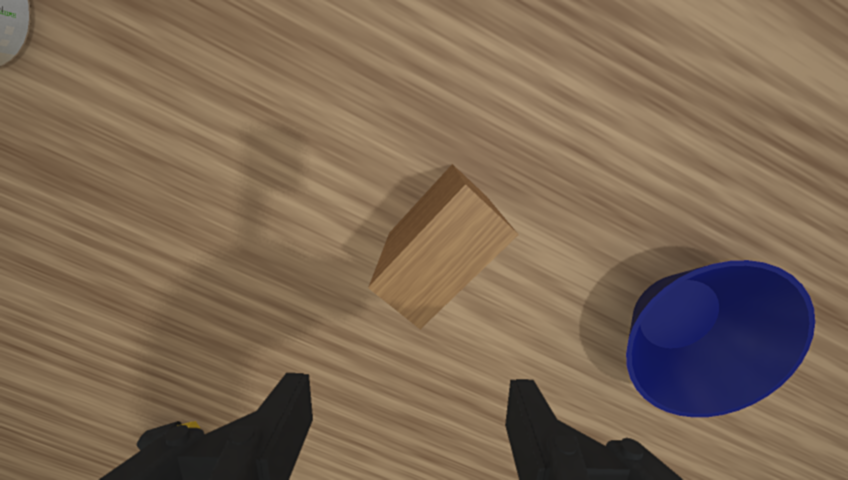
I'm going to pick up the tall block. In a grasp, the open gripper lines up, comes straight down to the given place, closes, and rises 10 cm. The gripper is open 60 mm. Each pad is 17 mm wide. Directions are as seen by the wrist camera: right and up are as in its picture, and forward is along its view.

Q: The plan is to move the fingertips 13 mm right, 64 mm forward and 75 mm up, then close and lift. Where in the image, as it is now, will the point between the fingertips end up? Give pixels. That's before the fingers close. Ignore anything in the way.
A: (442, 186)

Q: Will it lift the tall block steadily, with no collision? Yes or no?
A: No
